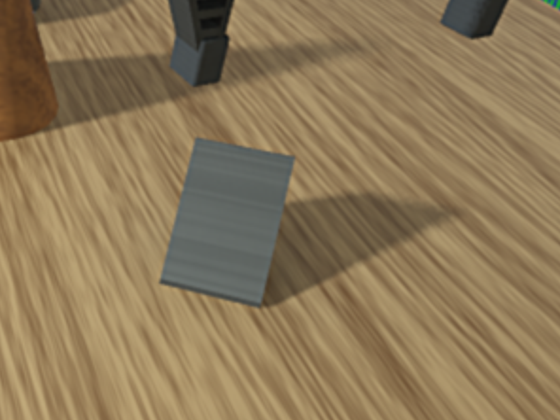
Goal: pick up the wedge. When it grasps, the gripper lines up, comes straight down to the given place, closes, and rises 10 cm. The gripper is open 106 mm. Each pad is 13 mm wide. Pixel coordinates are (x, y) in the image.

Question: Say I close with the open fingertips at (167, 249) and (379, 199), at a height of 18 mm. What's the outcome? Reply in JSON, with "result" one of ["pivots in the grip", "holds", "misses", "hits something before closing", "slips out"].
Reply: {"result": "slips out"}
